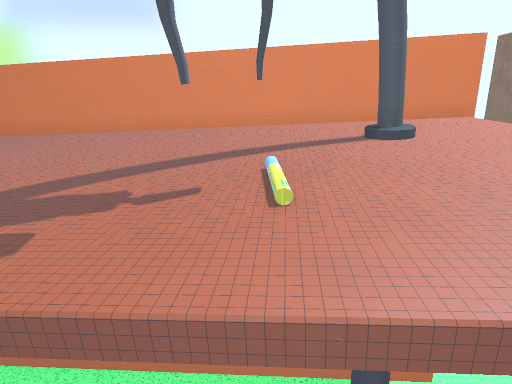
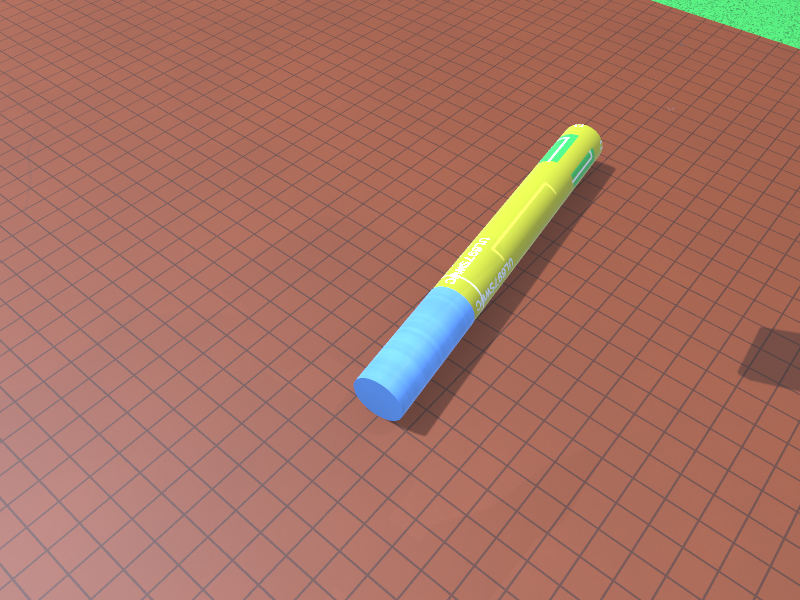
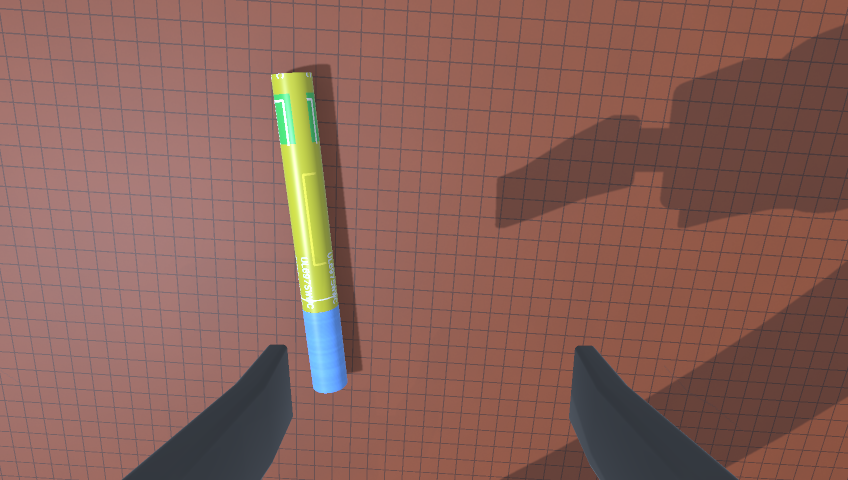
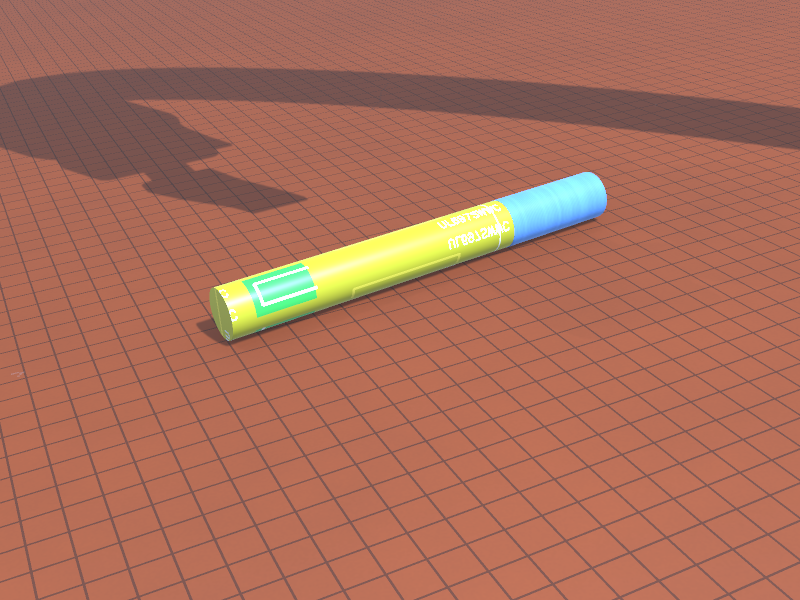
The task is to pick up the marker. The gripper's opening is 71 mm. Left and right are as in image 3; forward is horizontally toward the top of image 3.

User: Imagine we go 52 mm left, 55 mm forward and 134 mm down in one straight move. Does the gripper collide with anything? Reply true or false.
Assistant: true
